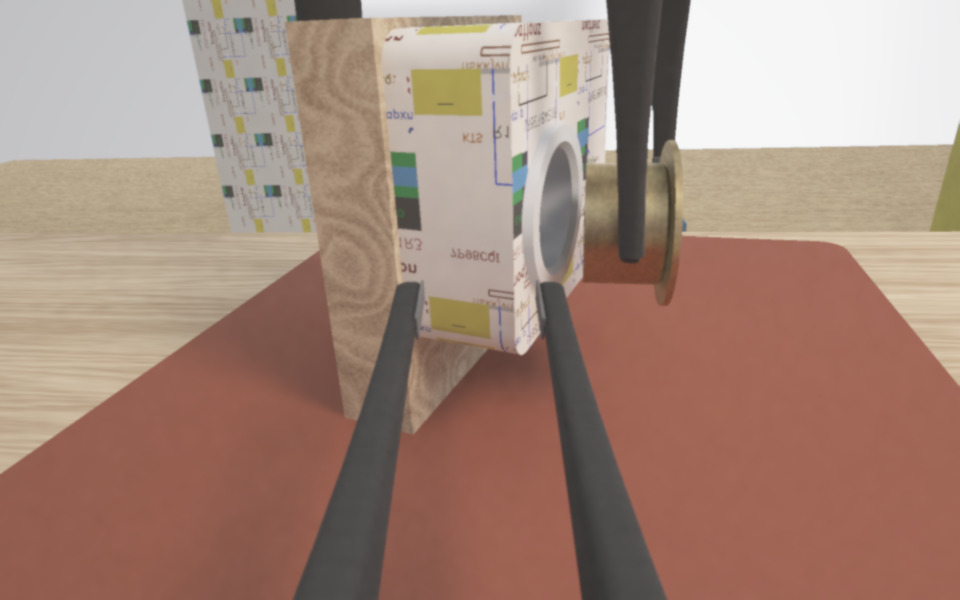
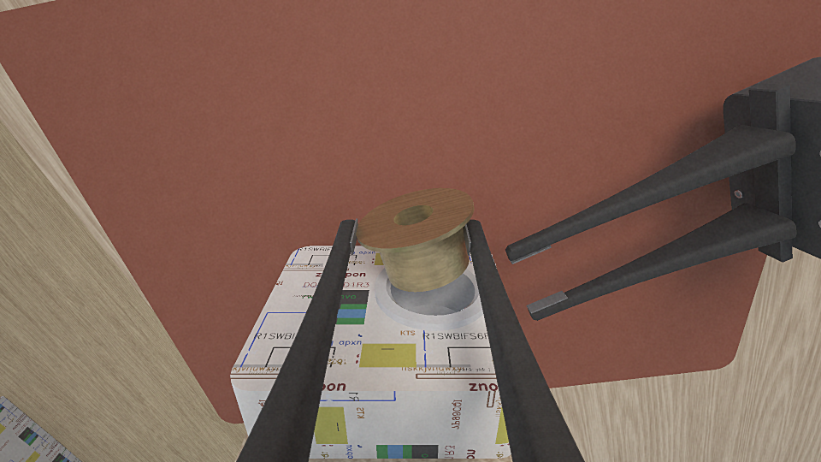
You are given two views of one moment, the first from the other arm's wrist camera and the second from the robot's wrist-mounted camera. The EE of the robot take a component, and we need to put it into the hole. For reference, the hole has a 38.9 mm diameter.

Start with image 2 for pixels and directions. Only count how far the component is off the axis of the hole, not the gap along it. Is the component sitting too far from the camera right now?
Yes

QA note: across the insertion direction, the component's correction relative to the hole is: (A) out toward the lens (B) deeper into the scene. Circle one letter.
A

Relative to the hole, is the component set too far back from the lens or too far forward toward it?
Too far back from the lens, 5 mm.

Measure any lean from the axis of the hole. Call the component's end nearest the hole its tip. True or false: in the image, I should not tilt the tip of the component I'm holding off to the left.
False

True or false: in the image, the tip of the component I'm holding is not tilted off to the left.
True

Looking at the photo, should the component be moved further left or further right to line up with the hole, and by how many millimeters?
Further right, 2 mm

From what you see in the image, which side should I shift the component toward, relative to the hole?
The right

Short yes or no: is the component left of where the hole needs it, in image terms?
Yes
